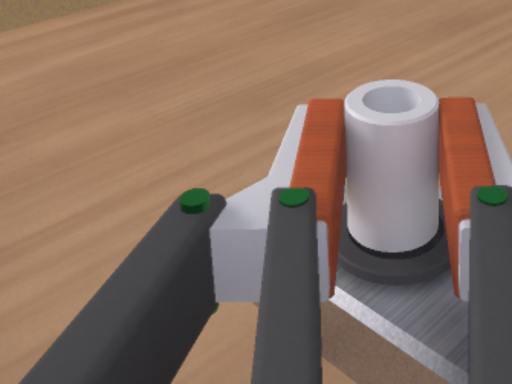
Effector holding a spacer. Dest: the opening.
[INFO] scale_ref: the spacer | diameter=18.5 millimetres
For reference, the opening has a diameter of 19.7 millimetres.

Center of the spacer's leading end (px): (393, 221)
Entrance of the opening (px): (395, 226)
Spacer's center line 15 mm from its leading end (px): (392, 155)
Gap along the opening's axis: 1.2 mm
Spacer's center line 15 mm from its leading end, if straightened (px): (392, 155)
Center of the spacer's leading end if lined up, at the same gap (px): (395, 221)
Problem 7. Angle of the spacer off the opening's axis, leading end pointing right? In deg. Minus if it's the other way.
0
